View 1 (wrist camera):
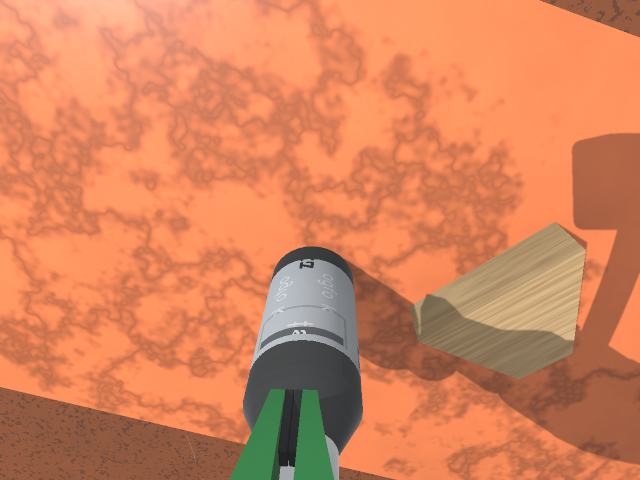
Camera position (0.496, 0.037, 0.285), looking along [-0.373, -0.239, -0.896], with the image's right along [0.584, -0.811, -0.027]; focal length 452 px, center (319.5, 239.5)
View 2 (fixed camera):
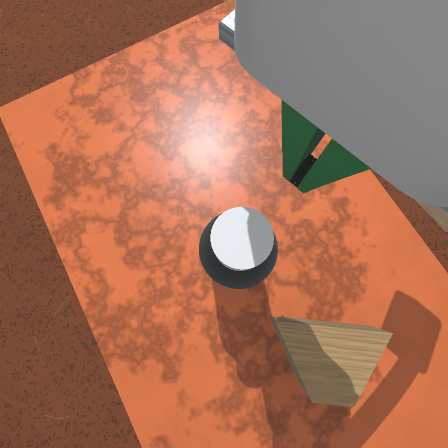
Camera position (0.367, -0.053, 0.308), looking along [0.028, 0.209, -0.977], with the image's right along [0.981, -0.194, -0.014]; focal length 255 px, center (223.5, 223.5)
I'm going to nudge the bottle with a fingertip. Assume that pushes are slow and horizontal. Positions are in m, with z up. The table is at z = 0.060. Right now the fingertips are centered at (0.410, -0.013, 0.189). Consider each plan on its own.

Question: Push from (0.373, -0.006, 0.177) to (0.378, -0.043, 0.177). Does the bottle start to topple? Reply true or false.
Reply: true

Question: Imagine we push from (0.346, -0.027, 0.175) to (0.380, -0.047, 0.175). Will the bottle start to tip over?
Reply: Yes.

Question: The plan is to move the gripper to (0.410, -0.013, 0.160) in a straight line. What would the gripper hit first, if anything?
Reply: Nothing

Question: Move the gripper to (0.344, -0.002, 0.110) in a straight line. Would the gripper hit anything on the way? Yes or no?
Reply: Yes

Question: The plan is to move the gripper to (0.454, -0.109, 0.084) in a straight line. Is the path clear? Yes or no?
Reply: No
